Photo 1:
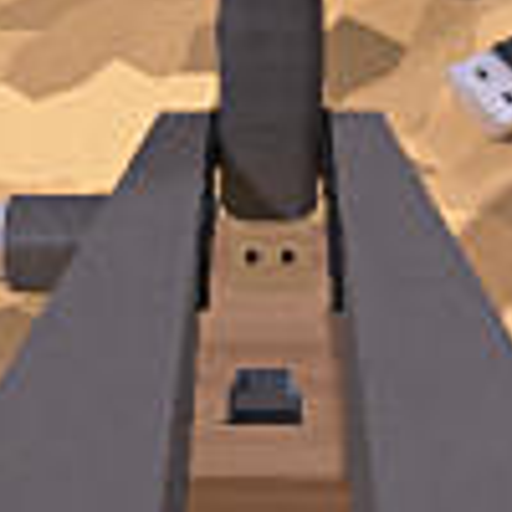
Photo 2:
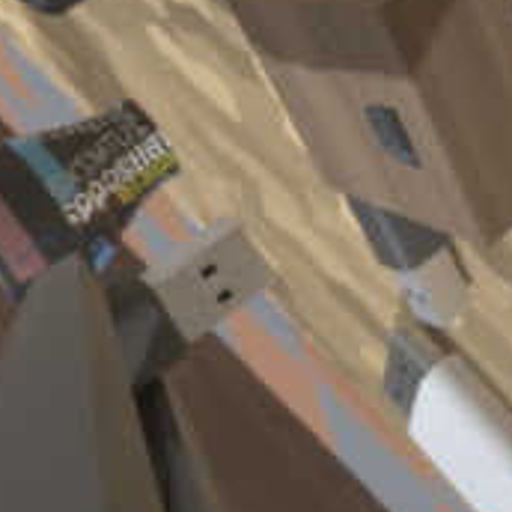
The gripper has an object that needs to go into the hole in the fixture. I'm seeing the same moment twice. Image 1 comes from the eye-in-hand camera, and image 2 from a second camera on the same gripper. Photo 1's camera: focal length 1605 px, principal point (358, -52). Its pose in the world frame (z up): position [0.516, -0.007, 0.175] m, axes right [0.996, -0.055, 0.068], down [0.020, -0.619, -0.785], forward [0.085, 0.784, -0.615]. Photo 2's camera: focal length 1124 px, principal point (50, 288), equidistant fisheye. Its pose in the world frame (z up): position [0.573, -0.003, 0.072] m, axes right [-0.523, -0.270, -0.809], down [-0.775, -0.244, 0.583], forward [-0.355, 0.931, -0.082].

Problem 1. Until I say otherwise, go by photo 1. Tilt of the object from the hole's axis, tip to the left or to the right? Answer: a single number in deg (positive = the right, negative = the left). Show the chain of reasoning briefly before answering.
Tip at (270, 271)
30 mm back along its center line: (270, 45)
If it were straight, that would be at (280, 61)
The difference has a component of 11.3 px to the left
At about 10.5 px/mm, that's 11.3 / 10.5 = 1.1 mm
Its rear end leans asin(1.1 / 30) = 2° that way, so its tip points to the right
Final answer: +2

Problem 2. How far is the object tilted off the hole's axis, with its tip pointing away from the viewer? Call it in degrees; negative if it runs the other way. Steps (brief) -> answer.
If it were straight, the object would be seen about 40° from end-on
It's seen about 45° from end-on
Its rear end leans 45 - 40 = 5° away from the viewer, so its tip points toward the viewer
Final answer: -5

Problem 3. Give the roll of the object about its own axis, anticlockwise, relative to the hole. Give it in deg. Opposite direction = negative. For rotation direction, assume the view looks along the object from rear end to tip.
+1
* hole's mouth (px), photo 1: (264, 396)
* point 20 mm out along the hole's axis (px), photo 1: (270, 281)
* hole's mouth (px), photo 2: (391, 134)
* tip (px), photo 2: (246, 243)
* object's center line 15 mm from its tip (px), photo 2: (136, 323)
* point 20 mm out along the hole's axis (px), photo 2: (257, 234)
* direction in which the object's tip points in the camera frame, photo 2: [0.81, -0.58, -0.01]
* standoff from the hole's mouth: 21.6 mm
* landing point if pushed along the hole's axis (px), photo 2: (391, 135)
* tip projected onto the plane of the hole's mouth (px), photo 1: (263, 396)
